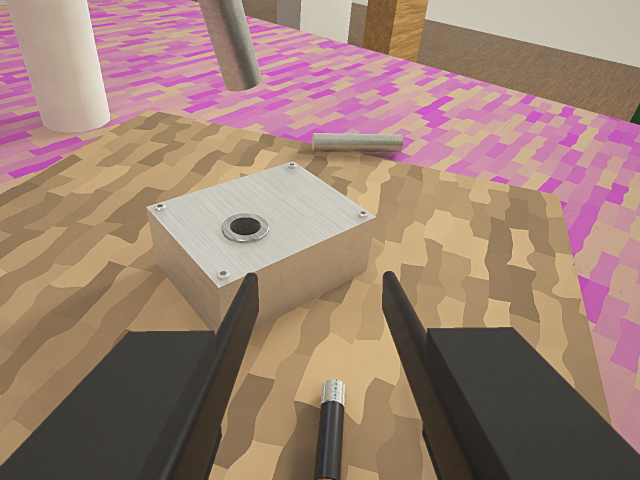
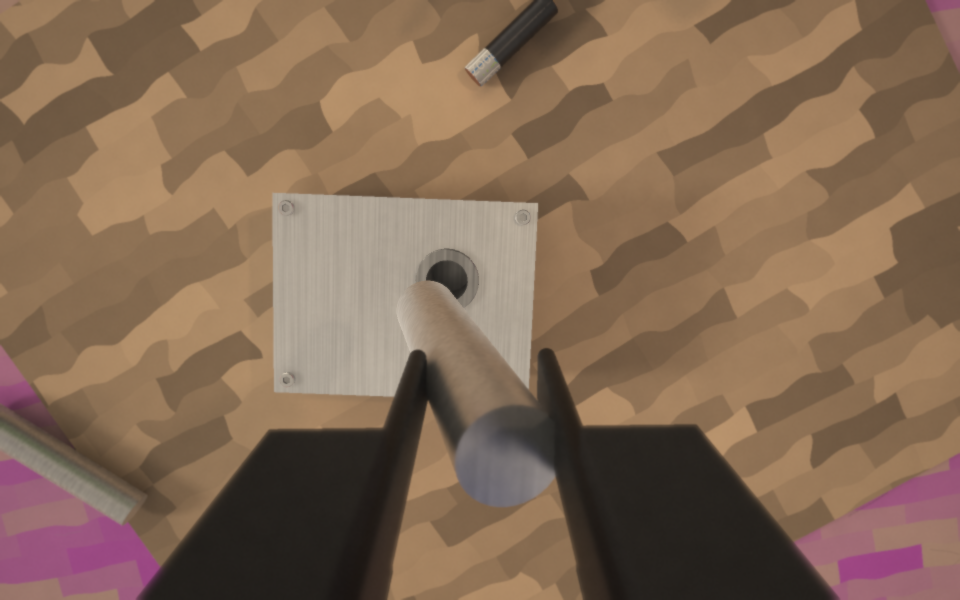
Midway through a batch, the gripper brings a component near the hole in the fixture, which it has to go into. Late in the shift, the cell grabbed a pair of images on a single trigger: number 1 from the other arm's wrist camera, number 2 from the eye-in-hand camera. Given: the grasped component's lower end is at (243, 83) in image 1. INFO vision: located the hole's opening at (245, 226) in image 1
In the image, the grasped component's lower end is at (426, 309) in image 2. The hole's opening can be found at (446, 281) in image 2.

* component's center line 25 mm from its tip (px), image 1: (225, 20)
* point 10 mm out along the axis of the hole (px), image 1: (245, 210)
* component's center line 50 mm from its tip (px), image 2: (466, 379)
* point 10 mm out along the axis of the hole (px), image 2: (445, 283)
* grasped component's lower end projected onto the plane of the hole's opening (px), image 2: (443, 281)
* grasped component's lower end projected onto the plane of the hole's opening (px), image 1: (247, 225)
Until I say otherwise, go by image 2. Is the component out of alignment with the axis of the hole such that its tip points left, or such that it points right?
left
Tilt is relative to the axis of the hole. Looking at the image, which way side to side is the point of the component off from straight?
Left
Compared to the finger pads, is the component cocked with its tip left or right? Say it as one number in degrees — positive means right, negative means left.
-13
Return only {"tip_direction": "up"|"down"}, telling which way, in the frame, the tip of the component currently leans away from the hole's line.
{"tip_direction": "up"}
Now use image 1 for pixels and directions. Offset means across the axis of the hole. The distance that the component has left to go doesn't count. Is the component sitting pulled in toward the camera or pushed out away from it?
Pushed out away from the camera, 0.9 mm.
